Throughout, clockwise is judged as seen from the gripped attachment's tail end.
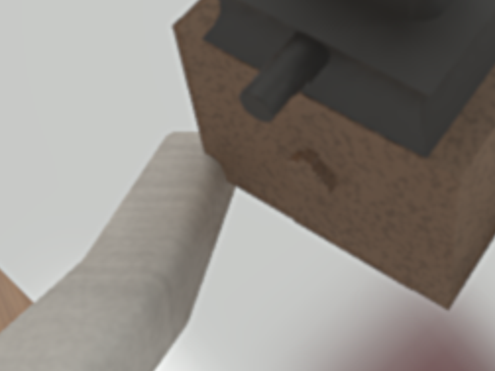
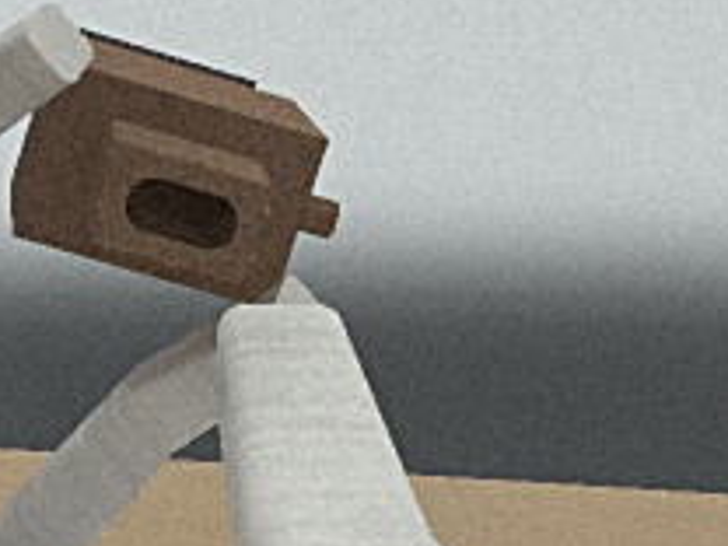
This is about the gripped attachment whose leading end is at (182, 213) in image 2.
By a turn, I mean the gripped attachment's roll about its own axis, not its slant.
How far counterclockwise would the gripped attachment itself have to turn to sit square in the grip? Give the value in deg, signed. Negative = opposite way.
31
